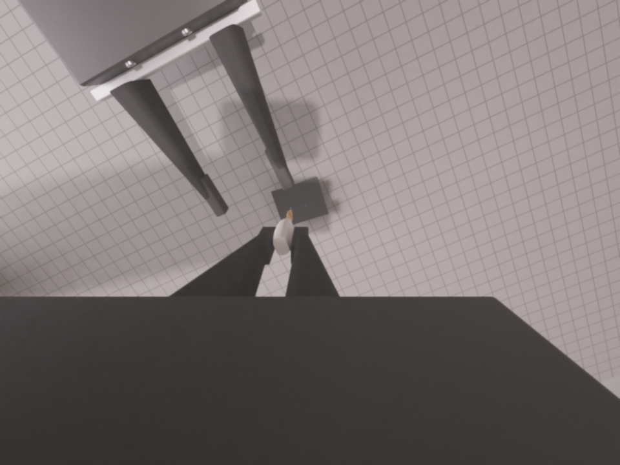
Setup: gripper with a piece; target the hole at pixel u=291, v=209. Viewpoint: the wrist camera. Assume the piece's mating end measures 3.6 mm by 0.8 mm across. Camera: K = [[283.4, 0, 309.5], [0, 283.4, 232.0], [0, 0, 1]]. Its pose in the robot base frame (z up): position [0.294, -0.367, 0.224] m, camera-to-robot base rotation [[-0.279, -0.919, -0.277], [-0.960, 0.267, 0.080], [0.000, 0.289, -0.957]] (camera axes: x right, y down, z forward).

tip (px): [291, 212]
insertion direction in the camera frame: [0.00, -0.29, 0.96]
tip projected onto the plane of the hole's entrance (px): [293, 205]
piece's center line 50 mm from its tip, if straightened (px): [284, 233]
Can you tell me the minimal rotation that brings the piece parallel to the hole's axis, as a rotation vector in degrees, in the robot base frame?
[0, 0, 0]
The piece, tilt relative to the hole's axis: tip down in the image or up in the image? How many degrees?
0°
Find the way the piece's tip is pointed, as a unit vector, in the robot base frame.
[0.00, 0.00, -1.00]
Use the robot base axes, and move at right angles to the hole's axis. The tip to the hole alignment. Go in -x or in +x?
-x
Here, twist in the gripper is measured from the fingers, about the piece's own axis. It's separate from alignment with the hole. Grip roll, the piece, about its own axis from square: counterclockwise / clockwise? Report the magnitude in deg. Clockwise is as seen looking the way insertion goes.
Unclear from this view: probably between 0° and 50° counterclockwise. A closer look or another angle would help.
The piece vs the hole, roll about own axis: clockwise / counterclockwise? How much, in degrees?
Unclear from this view: probably between 20° clockwise and 30° counterclockwise. A closer look or another angle would help.
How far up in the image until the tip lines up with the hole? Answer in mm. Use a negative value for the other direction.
-3.6
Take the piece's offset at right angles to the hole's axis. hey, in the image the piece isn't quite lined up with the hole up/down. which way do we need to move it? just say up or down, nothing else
down
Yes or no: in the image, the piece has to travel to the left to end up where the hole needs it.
Yes
